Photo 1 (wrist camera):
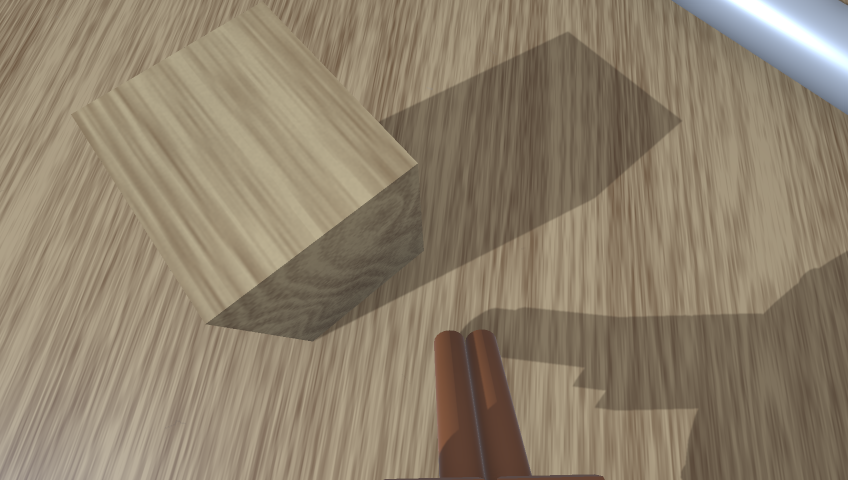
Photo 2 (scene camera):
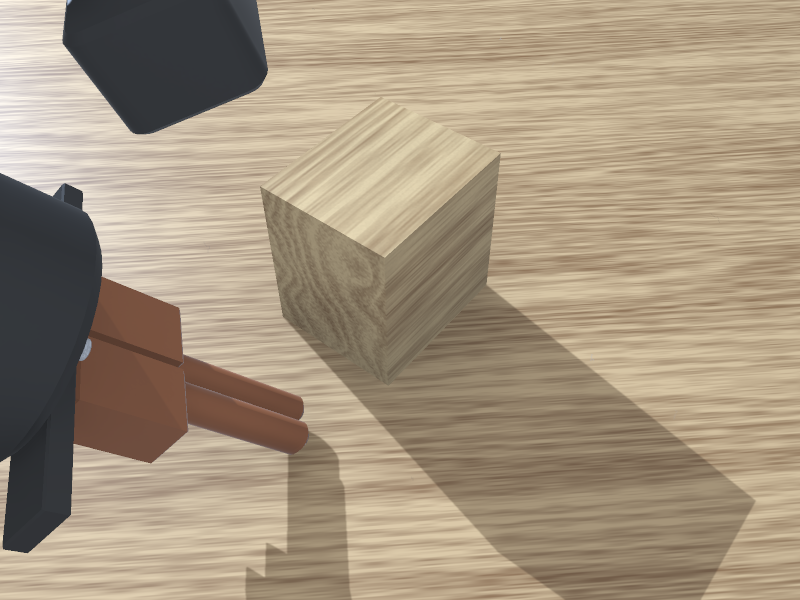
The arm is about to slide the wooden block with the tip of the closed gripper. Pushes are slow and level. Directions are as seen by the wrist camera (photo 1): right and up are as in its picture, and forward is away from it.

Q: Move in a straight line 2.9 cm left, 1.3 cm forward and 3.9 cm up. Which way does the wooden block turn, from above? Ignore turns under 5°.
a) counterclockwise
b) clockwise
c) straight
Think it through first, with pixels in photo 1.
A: The push goes from [464, 339] to [372, 214].
In photo 1, it goes mostly up.
The center of mass is at [291, 199]. Projected to the push's height, it's at [318, 230].
The push's line passes right of the center of mass.
Pushing up, right of the center of mass, turns it counterclockwise.
Answer: a

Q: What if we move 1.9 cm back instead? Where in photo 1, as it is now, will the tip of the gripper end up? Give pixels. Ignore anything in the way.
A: [472, 360]

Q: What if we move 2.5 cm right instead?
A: [546, 339]

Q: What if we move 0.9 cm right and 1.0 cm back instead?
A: [500, 350]
